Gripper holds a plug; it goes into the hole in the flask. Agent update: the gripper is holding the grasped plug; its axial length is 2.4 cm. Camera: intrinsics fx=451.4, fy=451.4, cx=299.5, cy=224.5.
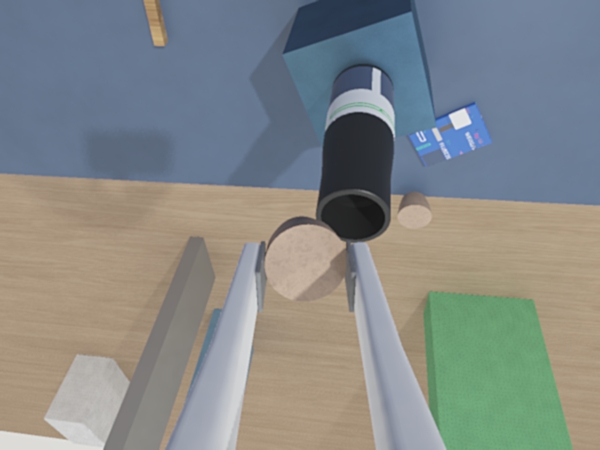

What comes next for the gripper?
Swing the plug's tail end 11.0° left and 28.6° away from the camera, pivoting on its leading end. Shift the plug 23 mm right and 5 mm away from the camera. Then push it straight in.

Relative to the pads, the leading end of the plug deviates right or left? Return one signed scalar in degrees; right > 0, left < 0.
-6.1
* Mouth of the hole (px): (352, 218)
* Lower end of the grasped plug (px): (300, 242)
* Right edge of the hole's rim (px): (384, 222)
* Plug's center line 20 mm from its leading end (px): (305, 260)
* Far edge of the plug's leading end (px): (300, 268)
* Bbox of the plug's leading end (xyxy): [273, 216, 328, 267]
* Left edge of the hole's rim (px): (320, 214)

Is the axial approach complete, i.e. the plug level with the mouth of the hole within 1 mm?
No
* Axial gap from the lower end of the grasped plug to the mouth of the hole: 25 mm
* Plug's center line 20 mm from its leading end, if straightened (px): (294, 278)
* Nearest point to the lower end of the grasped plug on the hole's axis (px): (349, 256)
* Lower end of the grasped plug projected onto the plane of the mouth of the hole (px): (307, 204)
